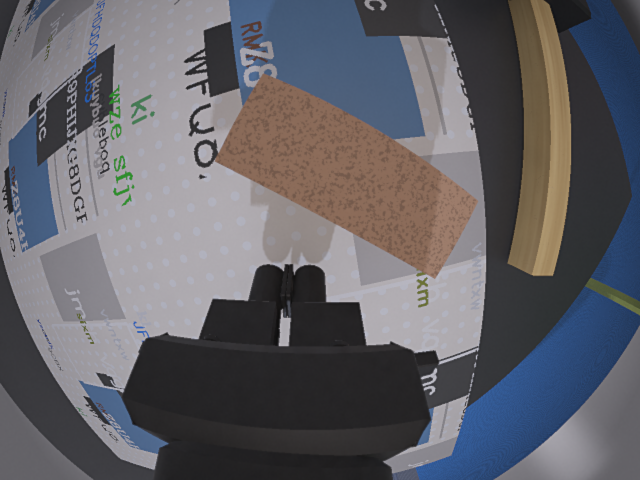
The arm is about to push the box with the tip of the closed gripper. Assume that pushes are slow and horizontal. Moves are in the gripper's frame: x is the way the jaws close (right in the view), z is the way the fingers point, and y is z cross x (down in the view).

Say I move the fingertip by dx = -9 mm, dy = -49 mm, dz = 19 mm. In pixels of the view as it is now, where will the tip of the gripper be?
(268, 154)

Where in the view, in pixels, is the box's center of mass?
(347, 178)

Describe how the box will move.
It slides, and turns clockwise by about 15° (seen from above).
